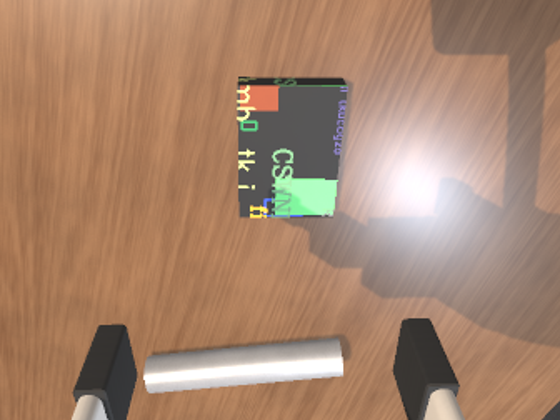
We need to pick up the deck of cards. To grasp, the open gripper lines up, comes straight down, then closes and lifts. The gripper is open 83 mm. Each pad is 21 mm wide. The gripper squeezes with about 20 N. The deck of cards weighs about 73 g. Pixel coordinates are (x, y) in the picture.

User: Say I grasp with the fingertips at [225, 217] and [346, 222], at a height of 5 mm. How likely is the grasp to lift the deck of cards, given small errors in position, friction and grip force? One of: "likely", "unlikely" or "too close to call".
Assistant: unlikely
